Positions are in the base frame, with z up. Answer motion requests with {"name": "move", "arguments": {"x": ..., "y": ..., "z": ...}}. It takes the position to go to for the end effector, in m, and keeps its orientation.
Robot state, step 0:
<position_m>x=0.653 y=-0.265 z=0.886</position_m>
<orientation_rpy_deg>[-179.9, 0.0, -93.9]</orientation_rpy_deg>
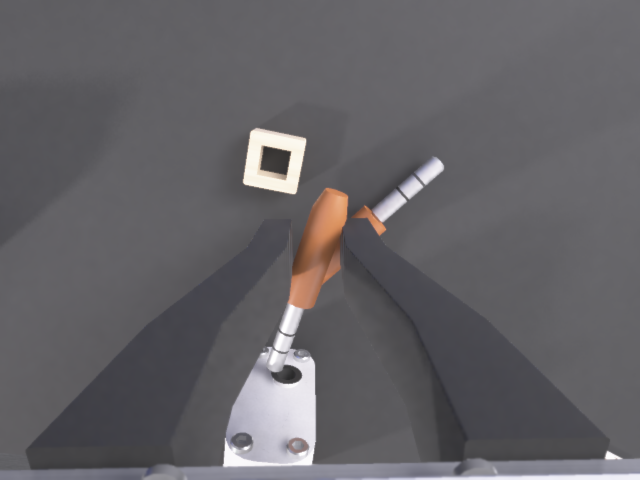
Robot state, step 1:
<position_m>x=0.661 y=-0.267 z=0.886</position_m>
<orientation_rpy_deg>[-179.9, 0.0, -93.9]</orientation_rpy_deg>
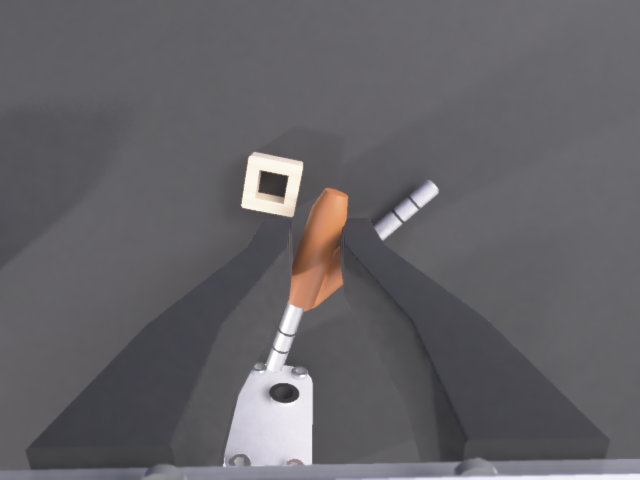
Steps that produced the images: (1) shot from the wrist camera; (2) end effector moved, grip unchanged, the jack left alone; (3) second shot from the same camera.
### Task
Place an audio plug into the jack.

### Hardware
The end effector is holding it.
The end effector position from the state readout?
x=0.661 y=-0.267 z=0.886
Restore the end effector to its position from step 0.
{"name": "move", "arguments": {"x": 0.653, "y": -0.265, "z": 0.886}}
